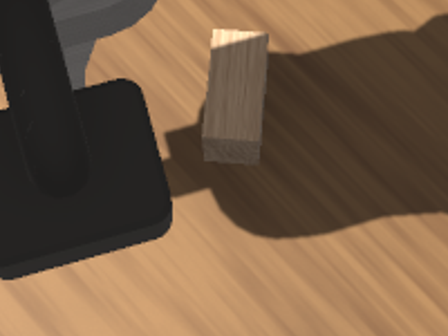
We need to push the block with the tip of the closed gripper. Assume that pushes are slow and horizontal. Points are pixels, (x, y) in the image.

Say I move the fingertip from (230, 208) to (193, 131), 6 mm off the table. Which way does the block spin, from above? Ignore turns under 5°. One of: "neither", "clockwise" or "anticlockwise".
clockwise
